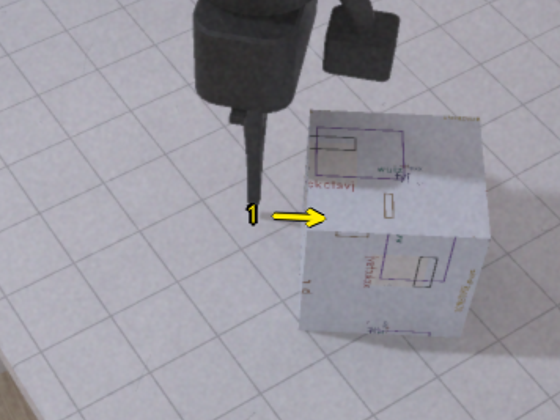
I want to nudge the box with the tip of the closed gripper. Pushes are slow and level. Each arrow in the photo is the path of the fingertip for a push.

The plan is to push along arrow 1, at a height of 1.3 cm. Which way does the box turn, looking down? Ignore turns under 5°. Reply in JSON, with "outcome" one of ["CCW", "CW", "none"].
{"outcome": "CW"}
